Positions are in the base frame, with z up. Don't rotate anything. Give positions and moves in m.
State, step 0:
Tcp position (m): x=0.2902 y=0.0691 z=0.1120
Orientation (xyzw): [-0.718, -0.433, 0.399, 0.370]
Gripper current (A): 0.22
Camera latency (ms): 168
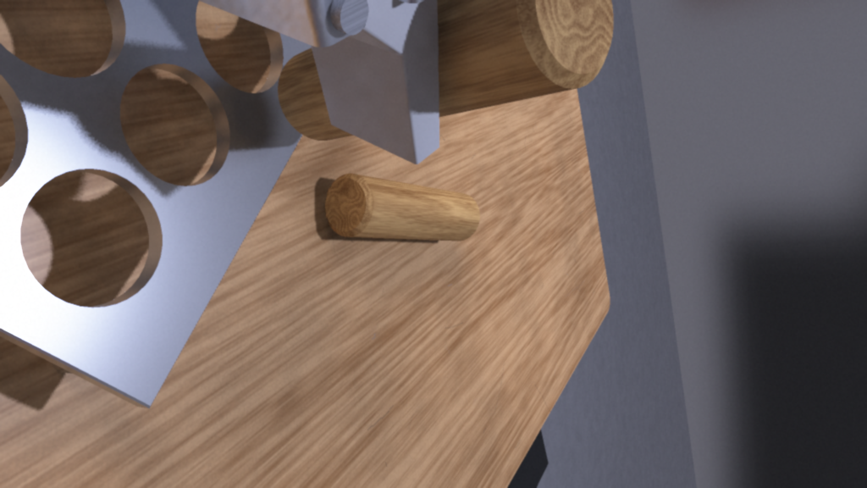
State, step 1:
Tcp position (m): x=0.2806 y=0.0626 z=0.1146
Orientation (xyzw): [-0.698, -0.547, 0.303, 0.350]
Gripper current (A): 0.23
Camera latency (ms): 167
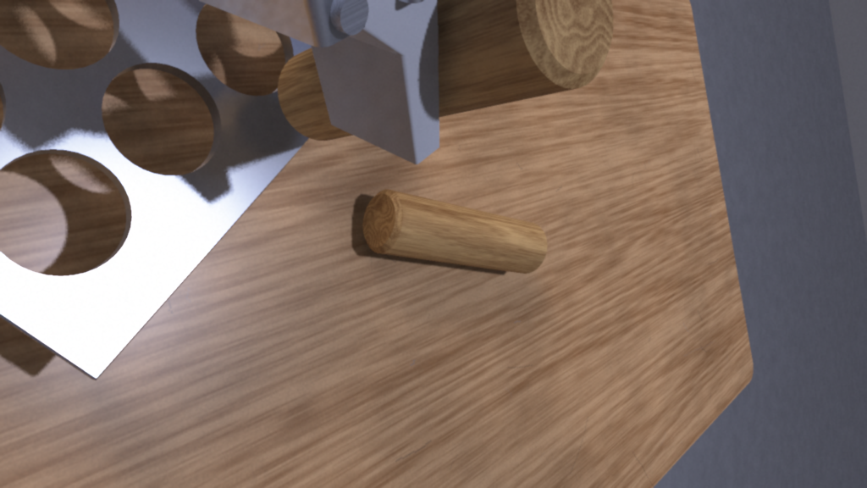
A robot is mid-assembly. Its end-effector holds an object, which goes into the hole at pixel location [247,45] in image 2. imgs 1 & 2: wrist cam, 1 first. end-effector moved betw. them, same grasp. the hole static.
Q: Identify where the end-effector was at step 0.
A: x=0.2902 y=0.0691 z=0.1120
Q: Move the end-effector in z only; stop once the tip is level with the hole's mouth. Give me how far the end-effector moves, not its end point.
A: x=0.0000 y=0.0000 z=-0.0116
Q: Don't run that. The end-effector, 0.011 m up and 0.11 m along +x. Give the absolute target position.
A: x=0.3906 y=0.0626 z=0.1256
